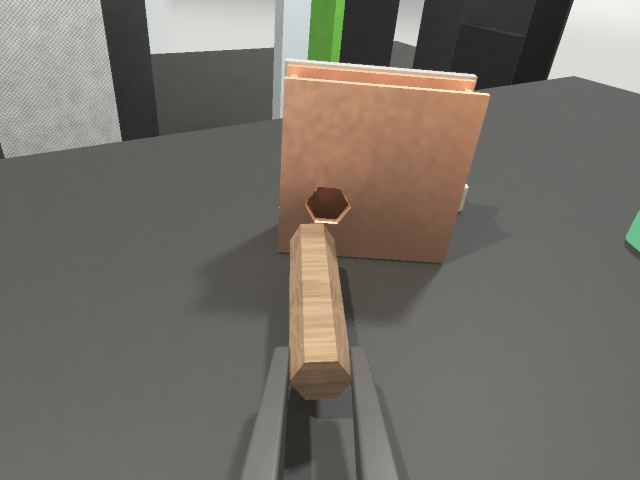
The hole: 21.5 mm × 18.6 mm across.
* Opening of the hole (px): [327, 205]
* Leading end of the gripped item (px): [312, 240]
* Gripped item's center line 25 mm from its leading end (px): [314, 272]
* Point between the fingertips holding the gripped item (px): [320, 350]
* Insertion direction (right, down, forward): [0.00, -0.54, 0.84]
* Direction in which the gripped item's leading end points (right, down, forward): [-0.05, -0.55, 0.83]
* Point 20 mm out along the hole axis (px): [328, 226]
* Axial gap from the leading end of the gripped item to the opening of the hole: 18.3 mm
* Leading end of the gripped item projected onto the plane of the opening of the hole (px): [312, 220]
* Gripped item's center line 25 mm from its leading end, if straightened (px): [311, 272]
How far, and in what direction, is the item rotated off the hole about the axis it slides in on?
5 degrees counterclockwise
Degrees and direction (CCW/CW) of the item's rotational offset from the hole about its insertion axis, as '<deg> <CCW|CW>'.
5 CCW
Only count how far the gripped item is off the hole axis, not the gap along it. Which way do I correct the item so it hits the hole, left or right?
right
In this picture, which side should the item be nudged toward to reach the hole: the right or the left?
It should be nudged toward the right.
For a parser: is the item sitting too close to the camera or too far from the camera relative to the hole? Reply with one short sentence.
It is too far from the camera.
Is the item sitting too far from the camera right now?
Yes
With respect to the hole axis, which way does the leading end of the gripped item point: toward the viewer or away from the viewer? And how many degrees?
0 degrees
